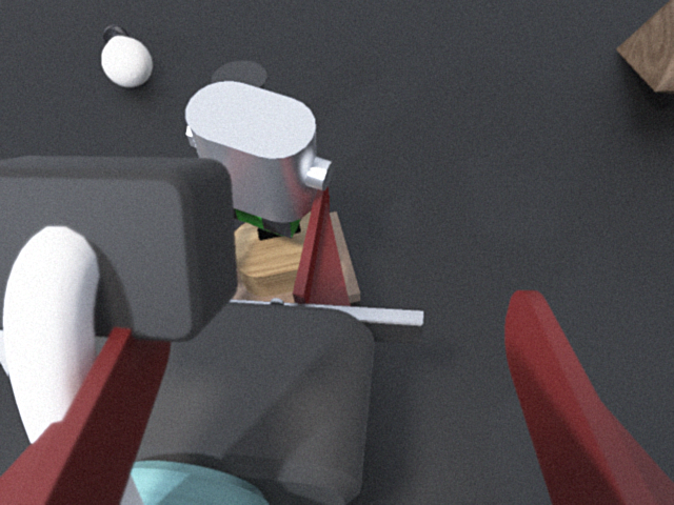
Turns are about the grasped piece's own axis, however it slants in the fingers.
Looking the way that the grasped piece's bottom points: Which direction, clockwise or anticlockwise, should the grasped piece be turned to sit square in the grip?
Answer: anticlockwise
